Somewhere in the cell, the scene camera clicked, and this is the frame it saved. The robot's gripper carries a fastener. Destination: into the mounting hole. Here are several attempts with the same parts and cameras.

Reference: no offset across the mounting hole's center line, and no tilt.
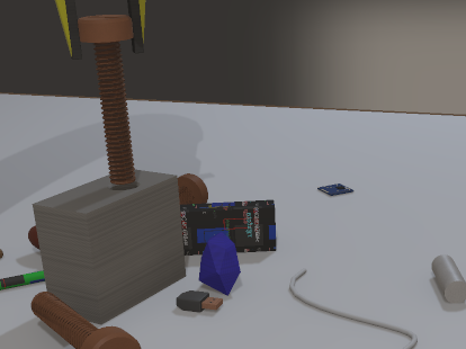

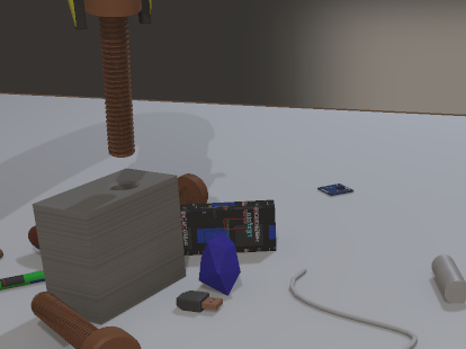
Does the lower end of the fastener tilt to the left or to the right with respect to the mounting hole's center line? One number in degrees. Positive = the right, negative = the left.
-3

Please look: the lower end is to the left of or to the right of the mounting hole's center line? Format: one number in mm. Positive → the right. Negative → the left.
1.5

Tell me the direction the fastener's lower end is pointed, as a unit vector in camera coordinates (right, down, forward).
[-0.04, 0.81, 0.58]

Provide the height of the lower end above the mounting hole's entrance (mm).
26.7 mm

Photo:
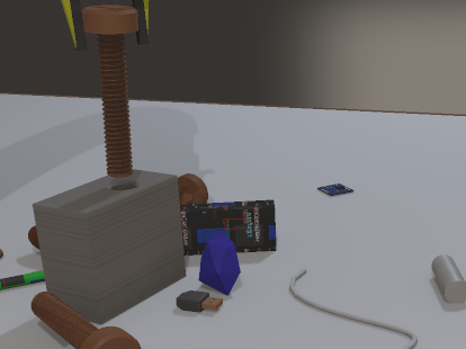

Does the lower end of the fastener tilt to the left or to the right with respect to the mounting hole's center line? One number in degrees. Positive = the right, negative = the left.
-3

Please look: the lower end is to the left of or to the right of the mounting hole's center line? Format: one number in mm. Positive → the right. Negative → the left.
-1.6

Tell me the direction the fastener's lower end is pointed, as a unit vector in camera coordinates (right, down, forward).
[-0.02, 0.89, 0.46]

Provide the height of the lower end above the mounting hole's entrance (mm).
9.7 mm

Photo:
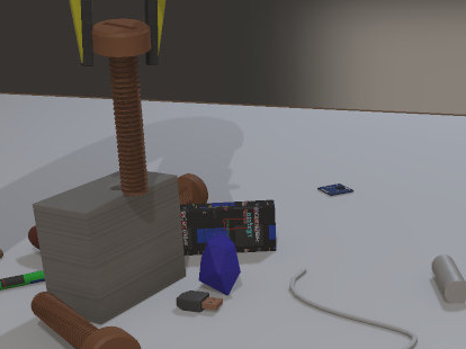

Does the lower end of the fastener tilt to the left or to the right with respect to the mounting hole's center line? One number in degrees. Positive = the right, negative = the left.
-1

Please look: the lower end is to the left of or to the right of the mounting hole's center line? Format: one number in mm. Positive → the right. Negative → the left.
8.0

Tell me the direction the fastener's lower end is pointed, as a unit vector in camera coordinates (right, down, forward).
[0.00, 0.82, 0.57]

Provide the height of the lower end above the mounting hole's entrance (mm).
3.5 mm
